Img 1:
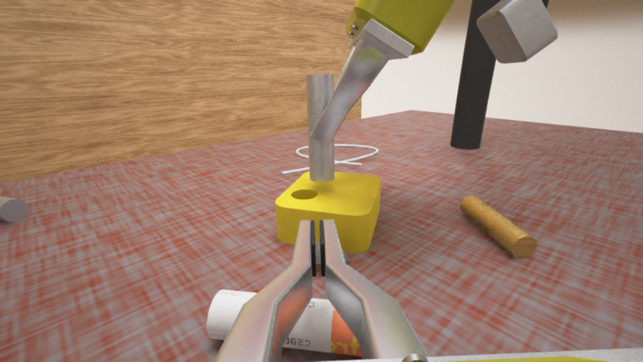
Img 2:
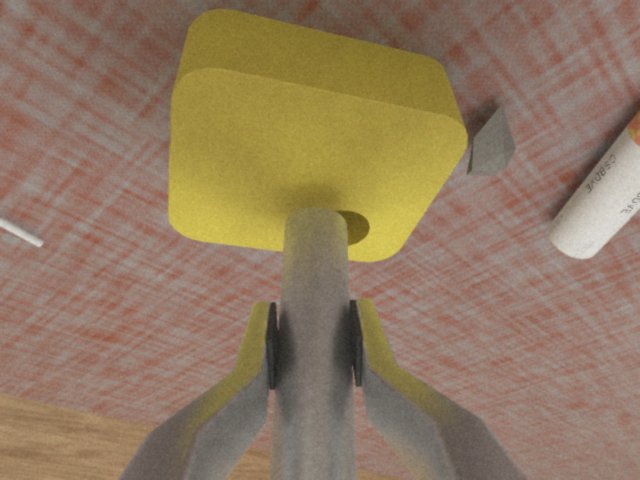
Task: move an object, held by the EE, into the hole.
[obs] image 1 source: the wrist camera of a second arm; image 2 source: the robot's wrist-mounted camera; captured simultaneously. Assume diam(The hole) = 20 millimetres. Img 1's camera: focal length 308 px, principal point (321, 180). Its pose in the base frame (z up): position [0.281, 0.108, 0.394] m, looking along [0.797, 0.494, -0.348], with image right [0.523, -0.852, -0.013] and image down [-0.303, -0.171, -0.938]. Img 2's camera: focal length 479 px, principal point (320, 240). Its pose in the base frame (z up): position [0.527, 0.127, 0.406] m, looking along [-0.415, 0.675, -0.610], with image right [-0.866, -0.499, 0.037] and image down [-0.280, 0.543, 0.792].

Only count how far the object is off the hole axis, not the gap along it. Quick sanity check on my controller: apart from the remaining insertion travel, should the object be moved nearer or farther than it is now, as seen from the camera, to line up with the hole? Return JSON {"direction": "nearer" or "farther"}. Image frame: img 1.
{"direction": "nearer"}
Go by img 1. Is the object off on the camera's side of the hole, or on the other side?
the other side
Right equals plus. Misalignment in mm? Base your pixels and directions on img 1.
13.7 mm
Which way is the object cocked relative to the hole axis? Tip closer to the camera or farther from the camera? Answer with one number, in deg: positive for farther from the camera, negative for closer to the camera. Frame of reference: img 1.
-2
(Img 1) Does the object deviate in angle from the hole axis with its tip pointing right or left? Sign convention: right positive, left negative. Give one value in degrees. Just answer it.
1
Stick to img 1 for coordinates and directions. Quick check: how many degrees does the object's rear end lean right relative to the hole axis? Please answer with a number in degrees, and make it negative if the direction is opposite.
-1
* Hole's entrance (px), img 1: (304, 194)
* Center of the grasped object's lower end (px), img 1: (322, 178)
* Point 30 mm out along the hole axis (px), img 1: (303, 155)
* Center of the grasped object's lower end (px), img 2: (315, 227)
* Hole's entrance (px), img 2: (340, 229)
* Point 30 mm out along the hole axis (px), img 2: (346, 307)
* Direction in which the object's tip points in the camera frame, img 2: [0.00, -0.80, 0.60]
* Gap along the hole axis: 9.5 mm
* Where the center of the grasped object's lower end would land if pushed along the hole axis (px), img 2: (314, 204)
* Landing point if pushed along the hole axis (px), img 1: (322, 189)
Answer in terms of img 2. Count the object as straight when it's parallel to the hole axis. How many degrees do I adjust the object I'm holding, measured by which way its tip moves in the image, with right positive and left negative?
-2°
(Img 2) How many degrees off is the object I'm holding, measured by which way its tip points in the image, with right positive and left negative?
2°
